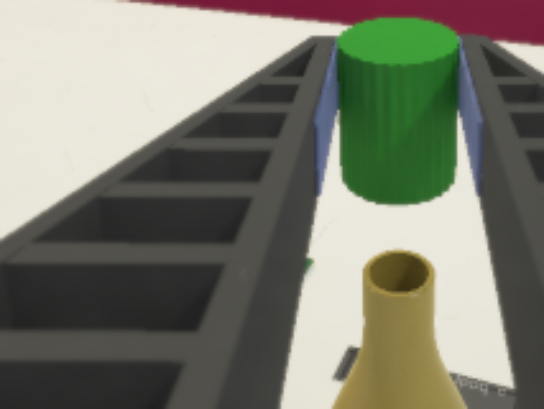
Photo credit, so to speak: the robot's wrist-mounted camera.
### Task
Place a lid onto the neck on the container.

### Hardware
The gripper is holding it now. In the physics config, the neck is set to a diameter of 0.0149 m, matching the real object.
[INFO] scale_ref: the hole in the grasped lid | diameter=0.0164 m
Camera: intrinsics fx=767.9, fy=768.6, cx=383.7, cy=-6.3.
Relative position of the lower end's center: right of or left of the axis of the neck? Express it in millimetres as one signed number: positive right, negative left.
0

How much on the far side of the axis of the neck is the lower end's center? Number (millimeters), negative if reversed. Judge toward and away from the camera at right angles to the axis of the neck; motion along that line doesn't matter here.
-1

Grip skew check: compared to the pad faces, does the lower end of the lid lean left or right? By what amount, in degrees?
0.0°

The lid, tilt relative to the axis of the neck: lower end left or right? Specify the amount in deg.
0.0°

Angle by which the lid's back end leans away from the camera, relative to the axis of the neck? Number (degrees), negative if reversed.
0.0
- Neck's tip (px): (398, 272)
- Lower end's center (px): (398, 172)
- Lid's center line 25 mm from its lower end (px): (398, 52)
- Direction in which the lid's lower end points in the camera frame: [0.01, 0.94, 0.33]
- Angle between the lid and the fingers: 84.4°
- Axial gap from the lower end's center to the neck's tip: 24 mm
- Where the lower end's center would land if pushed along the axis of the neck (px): (398, 275)
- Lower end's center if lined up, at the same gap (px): (398, 169)
